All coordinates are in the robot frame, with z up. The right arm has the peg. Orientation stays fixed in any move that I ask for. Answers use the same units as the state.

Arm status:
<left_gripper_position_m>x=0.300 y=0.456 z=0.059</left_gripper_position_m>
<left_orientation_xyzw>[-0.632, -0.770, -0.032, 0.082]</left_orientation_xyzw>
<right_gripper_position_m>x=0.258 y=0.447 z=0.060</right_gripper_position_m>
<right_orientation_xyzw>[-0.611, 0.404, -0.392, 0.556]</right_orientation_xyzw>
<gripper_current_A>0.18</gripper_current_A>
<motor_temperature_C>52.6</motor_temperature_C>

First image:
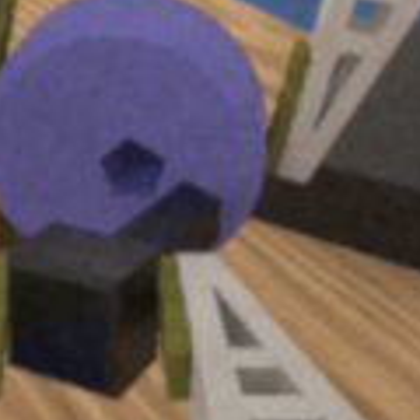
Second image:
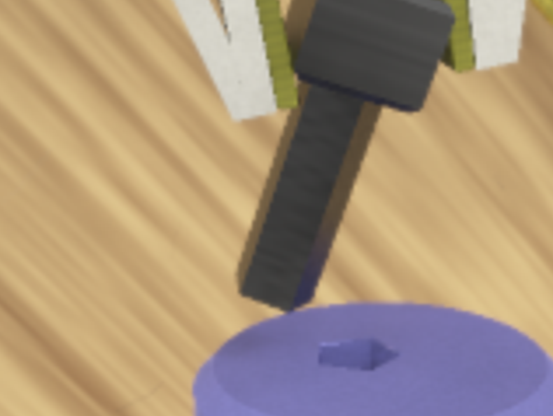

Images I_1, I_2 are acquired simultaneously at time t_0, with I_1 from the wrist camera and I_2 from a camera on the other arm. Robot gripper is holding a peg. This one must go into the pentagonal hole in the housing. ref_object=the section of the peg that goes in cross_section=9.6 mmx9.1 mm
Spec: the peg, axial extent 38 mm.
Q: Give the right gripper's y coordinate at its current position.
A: 0.447 m
